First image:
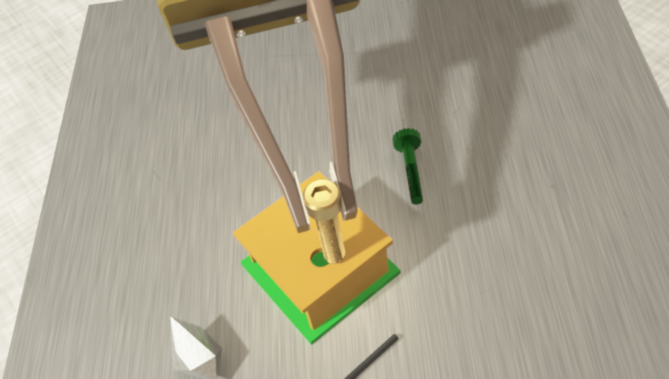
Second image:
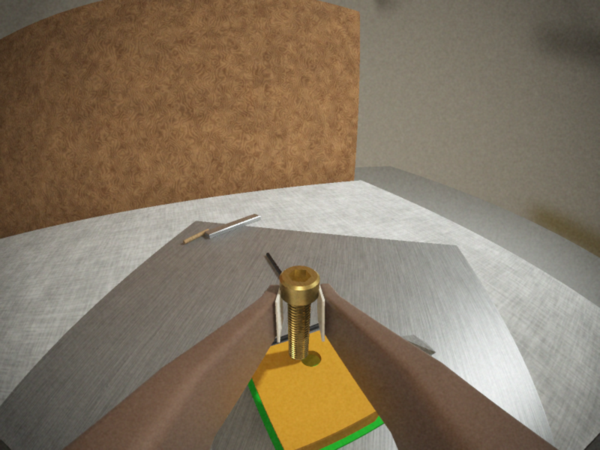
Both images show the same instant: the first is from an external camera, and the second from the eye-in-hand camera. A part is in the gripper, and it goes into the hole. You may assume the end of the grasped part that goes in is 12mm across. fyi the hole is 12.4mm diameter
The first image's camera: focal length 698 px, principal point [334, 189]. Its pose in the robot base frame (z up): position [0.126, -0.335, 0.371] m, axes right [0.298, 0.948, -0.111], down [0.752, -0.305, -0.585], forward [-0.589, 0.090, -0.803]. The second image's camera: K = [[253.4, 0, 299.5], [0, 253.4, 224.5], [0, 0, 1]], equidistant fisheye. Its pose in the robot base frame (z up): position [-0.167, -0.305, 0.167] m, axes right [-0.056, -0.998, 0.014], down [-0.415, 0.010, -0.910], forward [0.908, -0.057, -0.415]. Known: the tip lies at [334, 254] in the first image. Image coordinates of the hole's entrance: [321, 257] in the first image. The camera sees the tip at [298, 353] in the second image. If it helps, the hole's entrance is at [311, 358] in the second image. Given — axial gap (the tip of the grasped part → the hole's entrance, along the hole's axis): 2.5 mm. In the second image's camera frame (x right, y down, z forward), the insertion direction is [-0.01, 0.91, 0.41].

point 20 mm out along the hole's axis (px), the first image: [316, 238]
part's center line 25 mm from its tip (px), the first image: [329, 230]
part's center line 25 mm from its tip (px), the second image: [298, 325]
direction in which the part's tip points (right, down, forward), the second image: [-0.01, 0.91, 0.41]
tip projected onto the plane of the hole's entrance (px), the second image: [298, 355]
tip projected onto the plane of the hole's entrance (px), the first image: [335, 257]

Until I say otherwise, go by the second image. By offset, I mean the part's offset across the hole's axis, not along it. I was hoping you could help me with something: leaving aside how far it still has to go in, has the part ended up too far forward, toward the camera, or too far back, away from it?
back

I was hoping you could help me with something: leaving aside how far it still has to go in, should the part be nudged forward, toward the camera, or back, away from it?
forward

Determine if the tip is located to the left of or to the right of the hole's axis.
left

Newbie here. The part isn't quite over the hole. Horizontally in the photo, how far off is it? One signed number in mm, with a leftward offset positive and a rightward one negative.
+8 mm

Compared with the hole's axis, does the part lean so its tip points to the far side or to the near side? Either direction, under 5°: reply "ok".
ok

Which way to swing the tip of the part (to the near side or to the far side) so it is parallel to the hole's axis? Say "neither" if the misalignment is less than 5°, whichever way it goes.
neither

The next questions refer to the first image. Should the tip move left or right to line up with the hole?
left

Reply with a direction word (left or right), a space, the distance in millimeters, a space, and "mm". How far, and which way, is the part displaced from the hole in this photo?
right 8 mm
